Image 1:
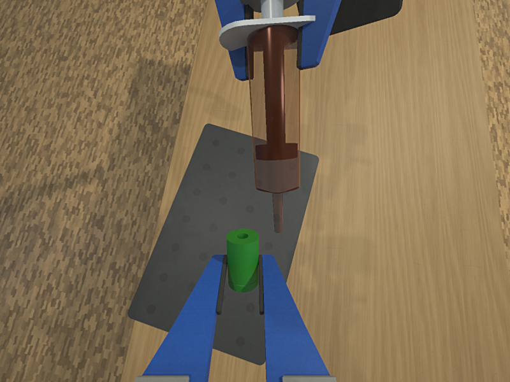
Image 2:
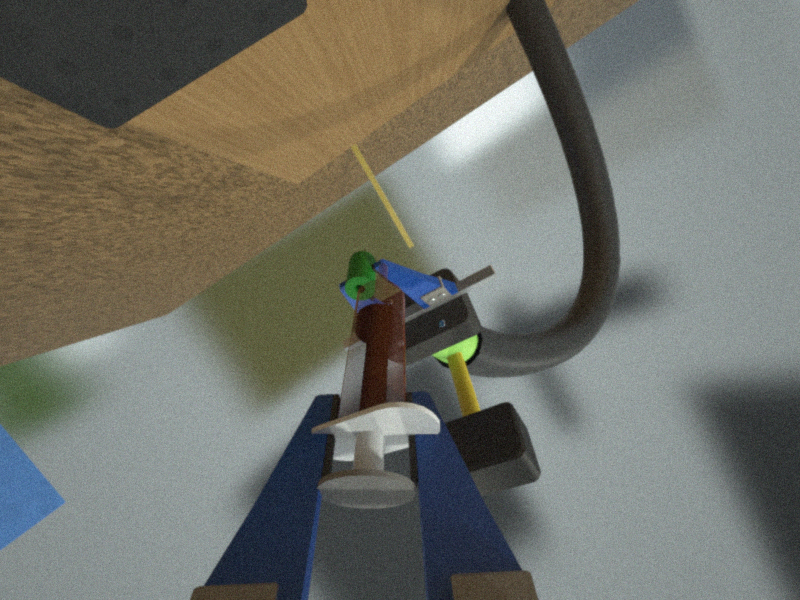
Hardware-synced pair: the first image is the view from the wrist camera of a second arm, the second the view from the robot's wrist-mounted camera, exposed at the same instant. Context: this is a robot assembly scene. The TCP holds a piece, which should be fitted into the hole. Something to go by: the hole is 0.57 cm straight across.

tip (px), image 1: (278, 231)
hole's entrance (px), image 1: (242, 236)
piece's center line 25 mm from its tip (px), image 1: (277, 185)
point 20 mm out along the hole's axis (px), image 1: (242, 197)
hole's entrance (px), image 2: (359, 289)
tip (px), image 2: (383, 266)
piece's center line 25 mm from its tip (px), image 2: (380, 299)
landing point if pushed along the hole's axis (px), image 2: (383, 266)
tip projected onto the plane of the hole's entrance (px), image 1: (278, 231)
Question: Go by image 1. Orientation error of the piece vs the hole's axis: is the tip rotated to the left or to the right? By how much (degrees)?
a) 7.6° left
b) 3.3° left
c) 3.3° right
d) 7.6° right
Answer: c
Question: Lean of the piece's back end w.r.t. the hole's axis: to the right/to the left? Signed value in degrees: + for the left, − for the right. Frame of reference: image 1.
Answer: +3.3
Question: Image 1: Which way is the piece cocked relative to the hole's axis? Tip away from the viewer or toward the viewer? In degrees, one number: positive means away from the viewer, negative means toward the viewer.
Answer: +1.1
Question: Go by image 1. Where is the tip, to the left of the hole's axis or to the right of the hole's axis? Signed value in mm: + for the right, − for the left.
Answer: +18.4
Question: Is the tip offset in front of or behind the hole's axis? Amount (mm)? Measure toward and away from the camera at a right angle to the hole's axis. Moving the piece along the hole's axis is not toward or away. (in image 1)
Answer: 5.4 mm behind
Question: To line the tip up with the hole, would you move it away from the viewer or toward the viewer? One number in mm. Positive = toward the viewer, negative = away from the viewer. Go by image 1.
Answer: +5.4
